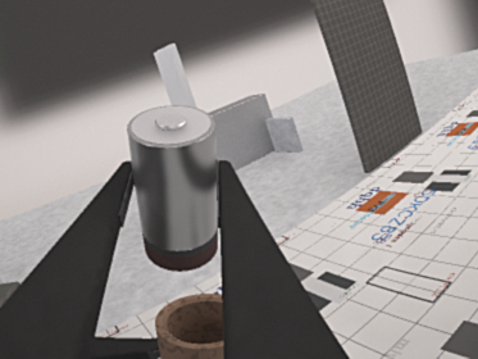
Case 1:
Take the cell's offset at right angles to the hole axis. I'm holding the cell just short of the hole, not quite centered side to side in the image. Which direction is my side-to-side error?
Leftward.

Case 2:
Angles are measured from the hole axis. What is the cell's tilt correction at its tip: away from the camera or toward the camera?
The tip needs 19° toward the camera.

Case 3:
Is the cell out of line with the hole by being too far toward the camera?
No

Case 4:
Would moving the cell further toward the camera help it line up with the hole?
Yes
